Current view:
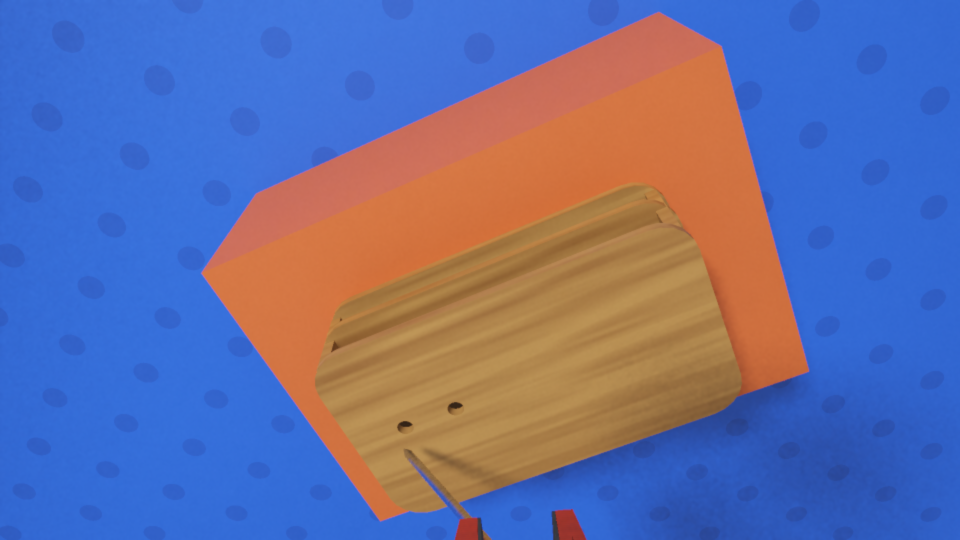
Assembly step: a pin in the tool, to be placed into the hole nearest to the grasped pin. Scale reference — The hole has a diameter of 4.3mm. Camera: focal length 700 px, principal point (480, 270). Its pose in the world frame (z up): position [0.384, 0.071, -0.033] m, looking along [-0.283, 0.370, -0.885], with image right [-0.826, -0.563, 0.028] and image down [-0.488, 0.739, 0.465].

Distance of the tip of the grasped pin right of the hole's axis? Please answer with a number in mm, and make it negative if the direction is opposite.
0.2
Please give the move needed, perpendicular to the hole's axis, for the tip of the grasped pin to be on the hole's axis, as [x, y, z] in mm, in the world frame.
[0.6, -0.9, 0.0]
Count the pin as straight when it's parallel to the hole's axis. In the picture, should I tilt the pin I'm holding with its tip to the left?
No
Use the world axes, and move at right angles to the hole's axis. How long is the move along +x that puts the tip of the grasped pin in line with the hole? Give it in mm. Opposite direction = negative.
0.6
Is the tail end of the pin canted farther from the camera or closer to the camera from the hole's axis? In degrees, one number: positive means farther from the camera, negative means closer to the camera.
-20.1
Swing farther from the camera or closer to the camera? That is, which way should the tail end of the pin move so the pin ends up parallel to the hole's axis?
farther
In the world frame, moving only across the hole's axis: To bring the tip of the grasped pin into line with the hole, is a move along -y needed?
yes
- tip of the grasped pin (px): (403, 448)
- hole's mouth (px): (405, 427)
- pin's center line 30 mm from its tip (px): (452, 503)
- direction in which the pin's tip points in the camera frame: [-0.44, -0.16, 0.88]
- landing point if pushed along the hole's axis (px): (405, 430)
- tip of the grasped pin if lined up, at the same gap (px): (403, 445)
